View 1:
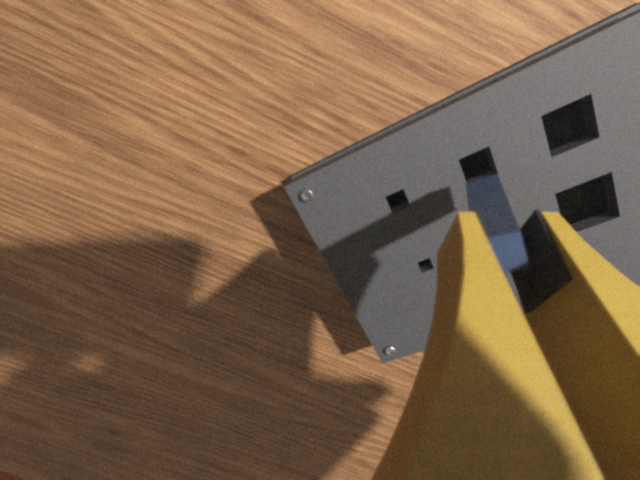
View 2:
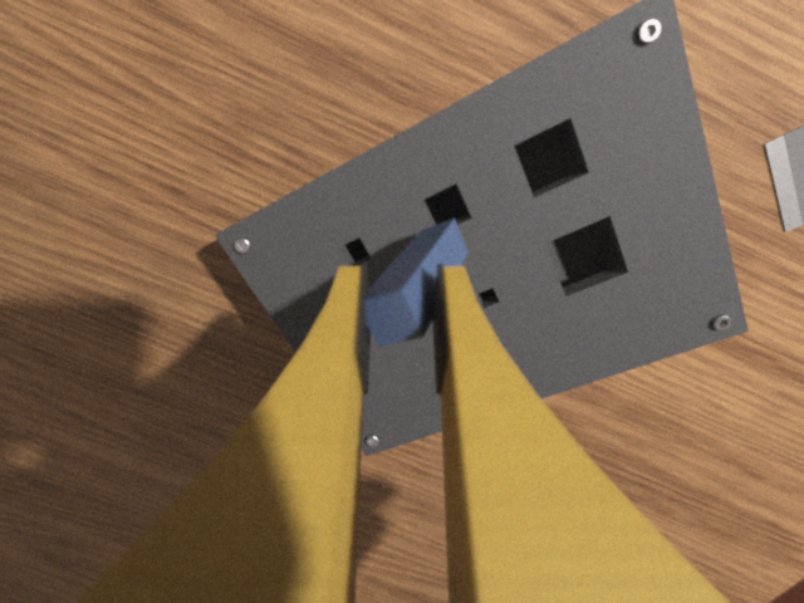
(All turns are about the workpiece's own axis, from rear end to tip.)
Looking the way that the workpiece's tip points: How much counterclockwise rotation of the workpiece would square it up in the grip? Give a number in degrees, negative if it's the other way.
-25
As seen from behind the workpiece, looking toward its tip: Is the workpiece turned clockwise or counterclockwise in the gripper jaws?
counterclockwise
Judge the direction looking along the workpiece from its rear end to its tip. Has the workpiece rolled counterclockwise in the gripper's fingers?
yes
